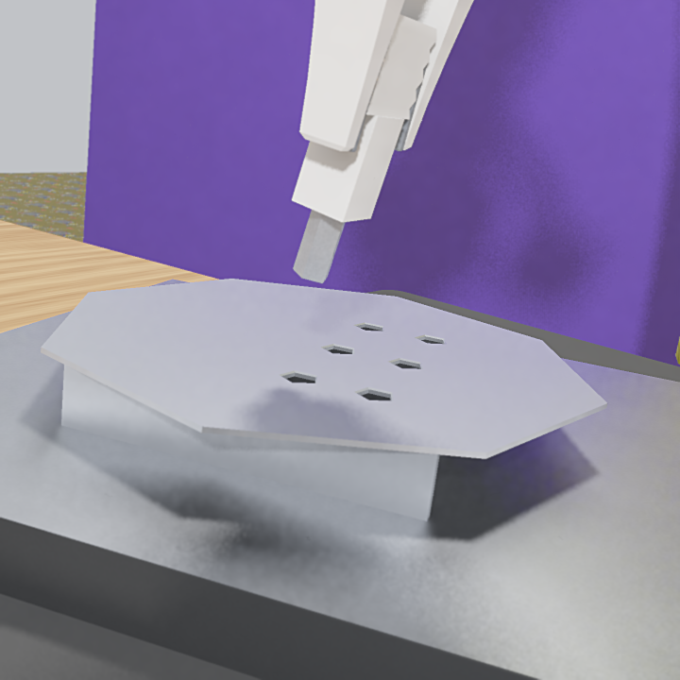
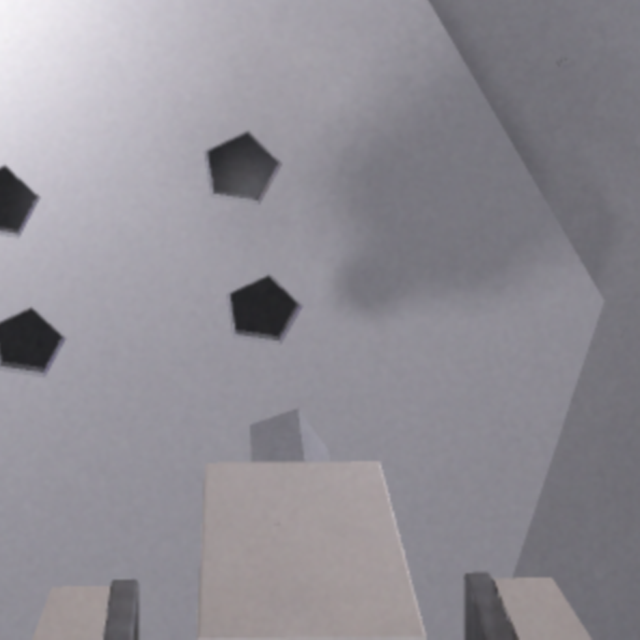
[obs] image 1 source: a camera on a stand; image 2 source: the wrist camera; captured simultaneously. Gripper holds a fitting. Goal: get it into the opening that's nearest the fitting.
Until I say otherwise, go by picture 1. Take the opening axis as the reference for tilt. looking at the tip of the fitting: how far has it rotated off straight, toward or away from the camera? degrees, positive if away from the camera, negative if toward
+4°

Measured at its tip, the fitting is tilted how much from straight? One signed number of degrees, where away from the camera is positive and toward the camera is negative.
+4°

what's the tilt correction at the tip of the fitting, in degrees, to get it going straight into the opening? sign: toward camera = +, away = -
+4°

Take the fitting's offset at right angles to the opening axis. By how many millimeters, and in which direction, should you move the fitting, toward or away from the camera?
1.4 mm away from the camera

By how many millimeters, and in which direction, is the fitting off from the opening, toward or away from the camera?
1.4 mm toward the camera

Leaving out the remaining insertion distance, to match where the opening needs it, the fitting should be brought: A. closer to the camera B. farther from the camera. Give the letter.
B

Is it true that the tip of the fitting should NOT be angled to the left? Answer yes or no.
yes

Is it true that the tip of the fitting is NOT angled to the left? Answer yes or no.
no

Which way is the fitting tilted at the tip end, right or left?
Left
